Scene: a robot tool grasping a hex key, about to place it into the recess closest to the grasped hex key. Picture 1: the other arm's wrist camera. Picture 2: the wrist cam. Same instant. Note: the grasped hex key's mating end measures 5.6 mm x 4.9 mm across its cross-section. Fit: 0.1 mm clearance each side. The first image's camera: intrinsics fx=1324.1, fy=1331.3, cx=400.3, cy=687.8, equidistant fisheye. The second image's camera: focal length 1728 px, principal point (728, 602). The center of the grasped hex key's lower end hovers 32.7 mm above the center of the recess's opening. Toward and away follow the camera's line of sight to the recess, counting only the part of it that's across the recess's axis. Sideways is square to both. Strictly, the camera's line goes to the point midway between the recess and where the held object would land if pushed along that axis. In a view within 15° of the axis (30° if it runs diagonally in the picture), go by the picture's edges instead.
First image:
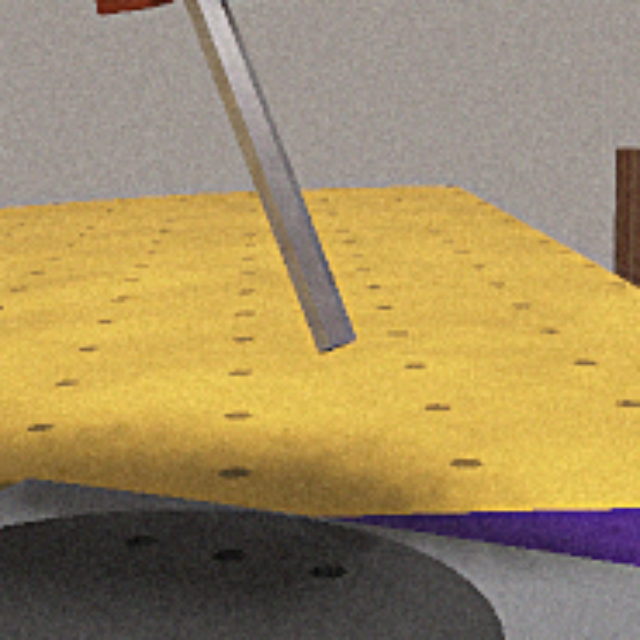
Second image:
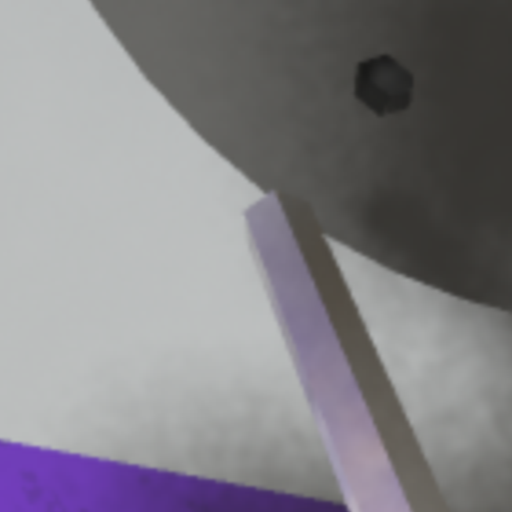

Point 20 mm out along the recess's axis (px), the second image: (342, 164)
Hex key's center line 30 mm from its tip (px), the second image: (369, 440)
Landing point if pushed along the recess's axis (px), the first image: (344, 573)
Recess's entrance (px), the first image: (328, 572)
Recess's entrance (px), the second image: (383, 85)
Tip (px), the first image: (338, 347)
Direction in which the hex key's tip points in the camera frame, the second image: [-0.37, -0.61, 0.70]
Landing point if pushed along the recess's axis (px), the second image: (356, 82)
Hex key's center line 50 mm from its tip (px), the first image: (209, 13)
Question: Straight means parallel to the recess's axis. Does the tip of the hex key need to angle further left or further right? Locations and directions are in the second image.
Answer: Further right
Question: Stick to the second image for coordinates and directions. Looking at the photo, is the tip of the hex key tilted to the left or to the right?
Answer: To the left.
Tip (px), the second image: (278, 222)
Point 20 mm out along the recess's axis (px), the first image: (324, 436)
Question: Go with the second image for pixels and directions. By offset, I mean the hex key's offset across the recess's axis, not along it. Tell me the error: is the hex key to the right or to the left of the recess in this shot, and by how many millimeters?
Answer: To the left, 2.2 millimeters
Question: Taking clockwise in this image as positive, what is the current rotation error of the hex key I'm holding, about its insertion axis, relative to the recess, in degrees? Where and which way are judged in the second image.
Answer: -11°
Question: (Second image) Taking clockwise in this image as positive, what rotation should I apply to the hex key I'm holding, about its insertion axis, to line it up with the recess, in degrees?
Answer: +11°
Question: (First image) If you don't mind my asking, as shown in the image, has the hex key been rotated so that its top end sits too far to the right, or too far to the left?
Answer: Its top end sits 19° too far to the left.
